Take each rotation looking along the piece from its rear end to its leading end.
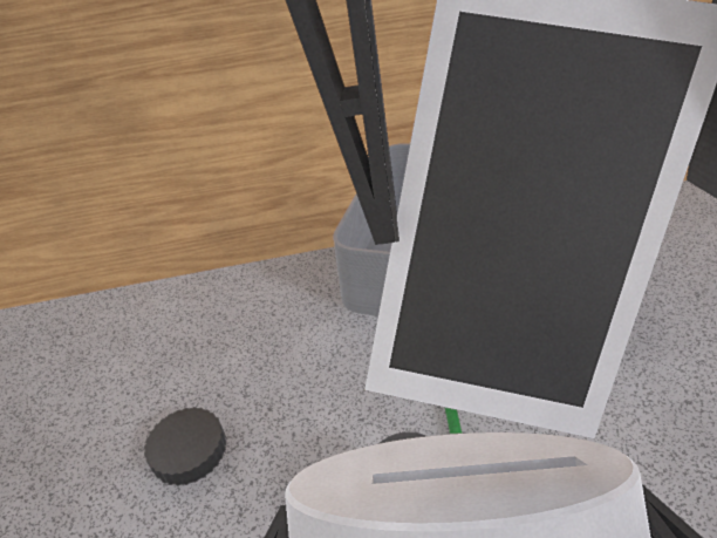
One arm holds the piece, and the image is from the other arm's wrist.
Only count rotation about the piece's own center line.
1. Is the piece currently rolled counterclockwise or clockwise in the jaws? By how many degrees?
Clockwise, 3°
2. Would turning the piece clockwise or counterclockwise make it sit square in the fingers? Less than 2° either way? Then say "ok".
Counterclockwise
